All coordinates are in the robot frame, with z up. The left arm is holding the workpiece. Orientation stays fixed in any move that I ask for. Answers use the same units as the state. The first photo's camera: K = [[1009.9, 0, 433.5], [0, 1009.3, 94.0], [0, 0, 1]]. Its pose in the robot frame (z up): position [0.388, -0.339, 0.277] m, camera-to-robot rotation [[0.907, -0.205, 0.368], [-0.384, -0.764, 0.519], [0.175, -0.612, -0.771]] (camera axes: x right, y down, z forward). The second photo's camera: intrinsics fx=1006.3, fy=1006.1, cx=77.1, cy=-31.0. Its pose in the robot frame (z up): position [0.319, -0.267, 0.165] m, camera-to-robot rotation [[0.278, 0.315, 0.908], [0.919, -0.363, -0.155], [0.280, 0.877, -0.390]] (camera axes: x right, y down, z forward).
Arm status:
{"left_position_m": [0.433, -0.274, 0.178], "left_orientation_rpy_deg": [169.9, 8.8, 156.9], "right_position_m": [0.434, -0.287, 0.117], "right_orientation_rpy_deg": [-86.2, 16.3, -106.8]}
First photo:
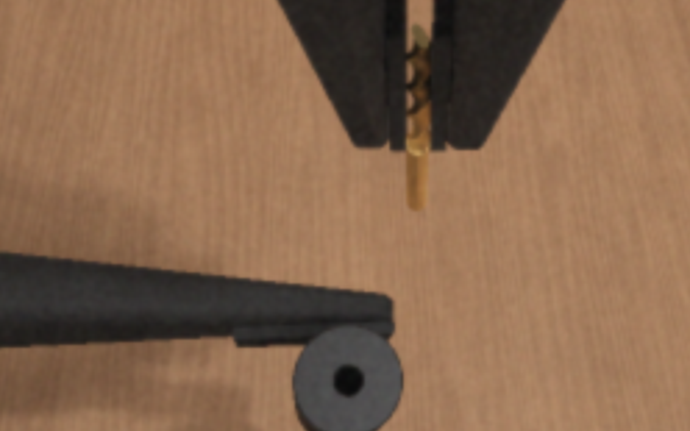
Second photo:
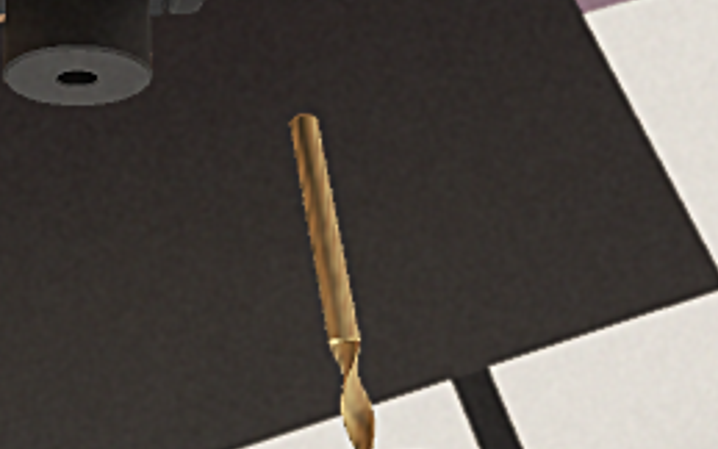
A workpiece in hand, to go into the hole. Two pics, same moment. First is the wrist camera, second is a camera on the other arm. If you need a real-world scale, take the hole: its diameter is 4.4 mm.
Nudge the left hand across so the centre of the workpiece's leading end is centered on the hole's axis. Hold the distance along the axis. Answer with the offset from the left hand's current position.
[-0.018, -0.021, -0.008]

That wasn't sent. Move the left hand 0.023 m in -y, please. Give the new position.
[0.433, -0.297, 0.178]

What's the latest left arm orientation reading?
[169.9, 8.8, 156.9]
